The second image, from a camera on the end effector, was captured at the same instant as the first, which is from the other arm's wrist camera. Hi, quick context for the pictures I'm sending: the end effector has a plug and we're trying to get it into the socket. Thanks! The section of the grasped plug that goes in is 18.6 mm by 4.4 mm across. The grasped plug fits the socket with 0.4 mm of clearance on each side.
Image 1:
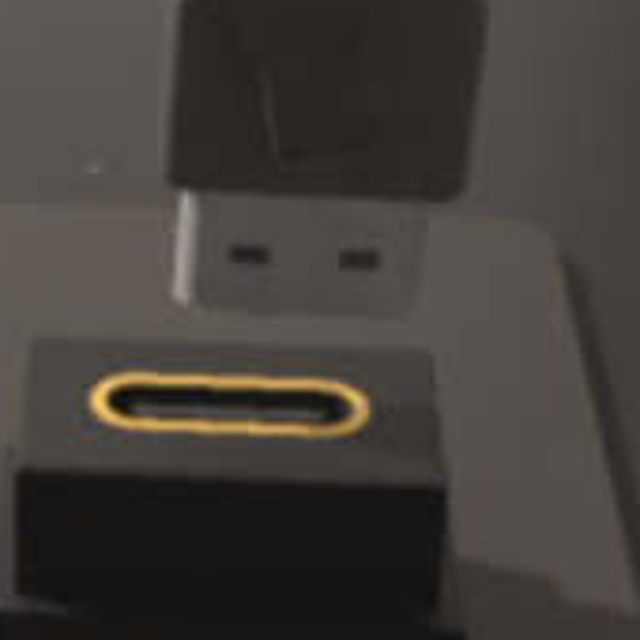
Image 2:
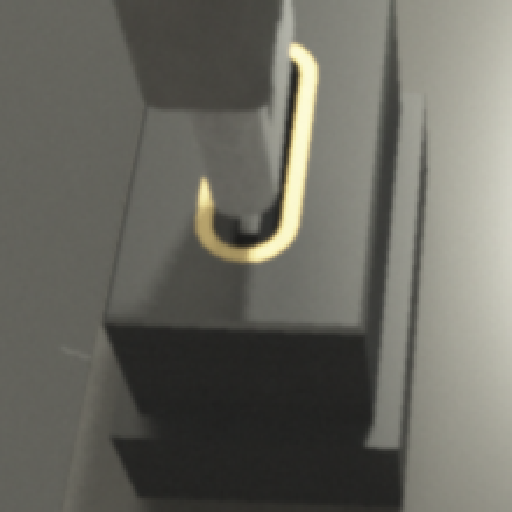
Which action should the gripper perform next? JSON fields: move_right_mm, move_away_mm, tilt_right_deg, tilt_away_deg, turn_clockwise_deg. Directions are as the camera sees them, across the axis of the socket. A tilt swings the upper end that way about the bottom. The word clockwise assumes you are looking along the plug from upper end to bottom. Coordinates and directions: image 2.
{"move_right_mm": -0.2, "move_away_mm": 5.0, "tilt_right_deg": 1, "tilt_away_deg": 2, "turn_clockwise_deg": 1}
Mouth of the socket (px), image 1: (229, 404)
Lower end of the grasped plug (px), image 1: (296, 301)
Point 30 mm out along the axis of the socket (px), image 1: (244, 63)
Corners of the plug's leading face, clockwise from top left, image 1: (176, 280), (413, 292), (419, 323), (177, 311)
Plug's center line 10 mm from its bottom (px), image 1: (307, 189)
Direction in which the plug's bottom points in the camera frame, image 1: [-0.01, 0.88, 0.48]
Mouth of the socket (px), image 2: (258, 145)
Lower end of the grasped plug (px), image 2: (253, 107)
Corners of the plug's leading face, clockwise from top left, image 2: (233, 4), (296, 6), (275, 219), (206, 217)
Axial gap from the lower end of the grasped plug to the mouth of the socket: 8.8 mm
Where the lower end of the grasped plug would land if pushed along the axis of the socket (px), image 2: (270, 197)
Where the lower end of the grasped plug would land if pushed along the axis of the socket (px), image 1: (290, 396)
